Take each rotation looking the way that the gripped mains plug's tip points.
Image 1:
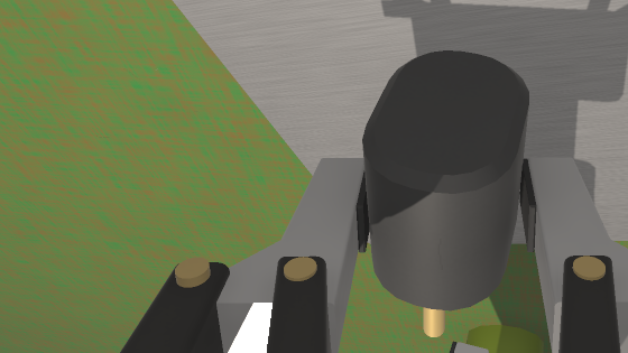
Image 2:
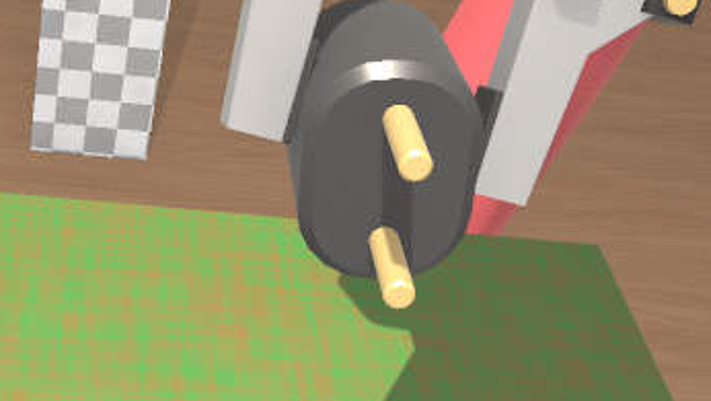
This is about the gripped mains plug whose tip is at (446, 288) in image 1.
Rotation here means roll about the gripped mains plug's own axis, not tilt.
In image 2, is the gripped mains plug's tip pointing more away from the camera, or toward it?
Toward
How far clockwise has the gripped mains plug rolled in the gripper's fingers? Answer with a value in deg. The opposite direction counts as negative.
+14
